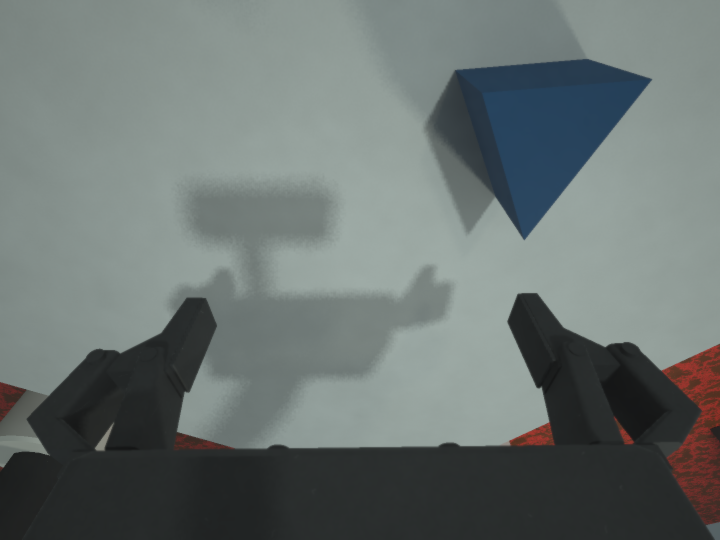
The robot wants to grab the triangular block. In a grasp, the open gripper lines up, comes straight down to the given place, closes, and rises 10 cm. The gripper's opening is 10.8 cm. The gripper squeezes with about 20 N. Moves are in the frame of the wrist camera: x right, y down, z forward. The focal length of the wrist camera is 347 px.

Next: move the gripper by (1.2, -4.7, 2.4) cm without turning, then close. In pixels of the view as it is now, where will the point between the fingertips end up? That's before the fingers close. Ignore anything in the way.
(388, 194)

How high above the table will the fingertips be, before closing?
2.1 cm

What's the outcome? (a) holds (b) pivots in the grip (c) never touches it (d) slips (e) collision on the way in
e
